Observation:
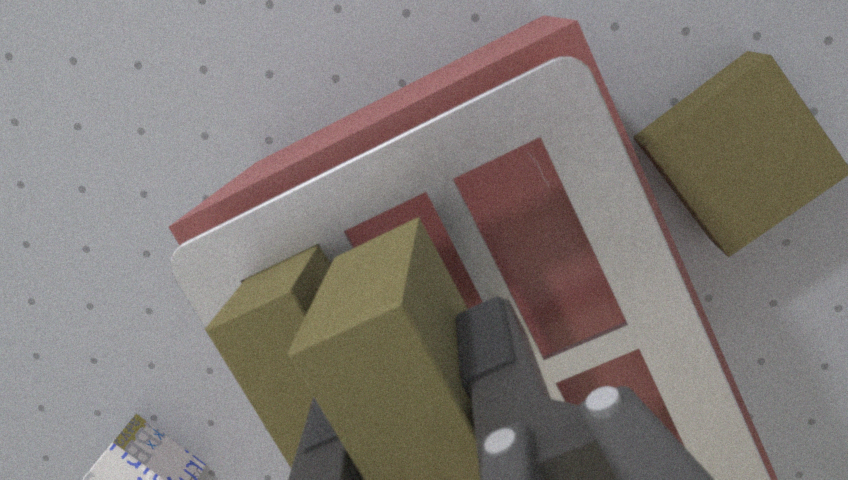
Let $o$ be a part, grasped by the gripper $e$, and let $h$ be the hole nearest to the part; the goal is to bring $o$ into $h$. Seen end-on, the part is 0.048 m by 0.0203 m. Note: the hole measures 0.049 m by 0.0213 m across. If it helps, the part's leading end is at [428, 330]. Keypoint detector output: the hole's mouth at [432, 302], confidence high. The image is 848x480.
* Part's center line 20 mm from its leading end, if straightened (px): [422, 372]
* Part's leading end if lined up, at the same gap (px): [430, 323]
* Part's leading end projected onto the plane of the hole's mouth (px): [430, 309]
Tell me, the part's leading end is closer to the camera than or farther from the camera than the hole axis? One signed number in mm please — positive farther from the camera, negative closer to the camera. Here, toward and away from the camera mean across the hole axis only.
1.7
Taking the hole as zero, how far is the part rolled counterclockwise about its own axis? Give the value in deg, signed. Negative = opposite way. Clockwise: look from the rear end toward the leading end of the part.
0
